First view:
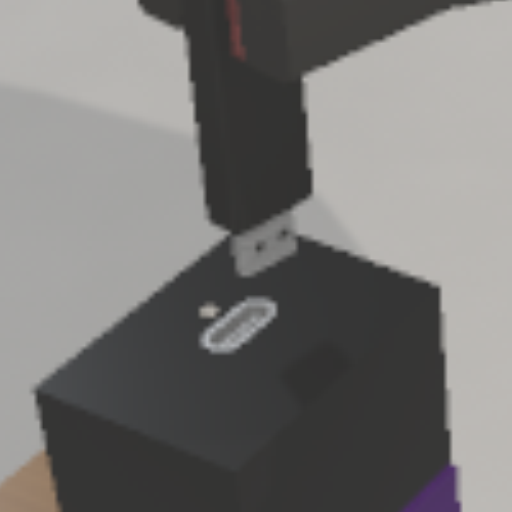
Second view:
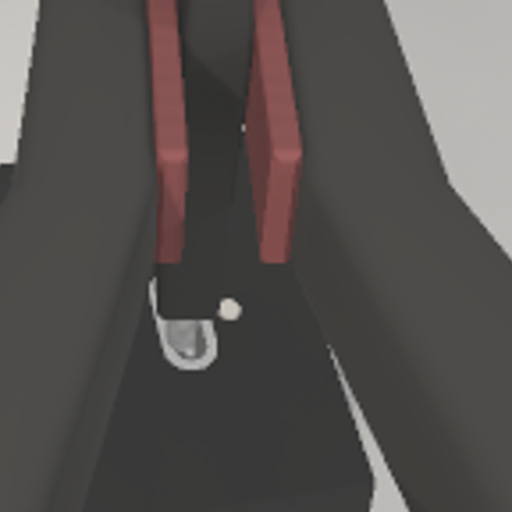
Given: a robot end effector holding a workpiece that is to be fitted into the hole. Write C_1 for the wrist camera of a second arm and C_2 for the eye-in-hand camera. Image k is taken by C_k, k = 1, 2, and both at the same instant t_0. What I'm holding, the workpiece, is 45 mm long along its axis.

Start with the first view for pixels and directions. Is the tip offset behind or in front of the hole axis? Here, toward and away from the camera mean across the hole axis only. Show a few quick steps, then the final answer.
The first view: tip at (266, 260), hole at (239, 325)
The second view: tip at (178, 309), hole at (182, 318)
Let g be the gap along the axis, d the offset away from the first view's camera, and s the offset to the right in the first view
s ≈ 4.0 mm
In the first view it looks 6.9 mm out along the axis: 0.8 g + 0.6 d - 0.01 s = 6.9
In the second view it looks 0.7 mm out along the axis: 0.59 g - 0.43 d - 0.69 s = 0.7
Solving: g = 7.2 mm, d = 1.9 mm
So: behind
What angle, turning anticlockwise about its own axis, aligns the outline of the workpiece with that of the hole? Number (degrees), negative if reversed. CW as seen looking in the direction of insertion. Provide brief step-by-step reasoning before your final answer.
Across its tip, its midline runs from (239, 275) to (293, 246)
Matched to the hole, that would run from (244, 277) to (288, 244)
So it's rolled about 10° clockwise
So: 10
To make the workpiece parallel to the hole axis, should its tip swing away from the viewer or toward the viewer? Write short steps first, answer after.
If it were straight, the workpiece would be seen about 54° from end-on
It's seen about 57° from end-on
Its top leans 57 - 54 = 3° away from the viewer, so its tip points toward the viewer
So: away
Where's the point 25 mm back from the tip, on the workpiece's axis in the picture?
(246, 69)
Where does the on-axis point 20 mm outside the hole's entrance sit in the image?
(219, 181)
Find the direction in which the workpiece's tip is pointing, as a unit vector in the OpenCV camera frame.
[-0.05, 0.81, 0.59]
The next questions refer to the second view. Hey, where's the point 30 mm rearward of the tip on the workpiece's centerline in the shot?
(203, 75)
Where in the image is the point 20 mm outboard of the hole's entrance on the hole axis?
(192, 171)
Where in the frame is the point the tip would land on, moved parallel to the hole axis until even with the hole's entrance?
(175, 360)
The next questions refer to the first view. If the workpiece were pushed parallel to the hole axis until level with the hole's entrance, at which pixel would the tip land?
(272, 310)
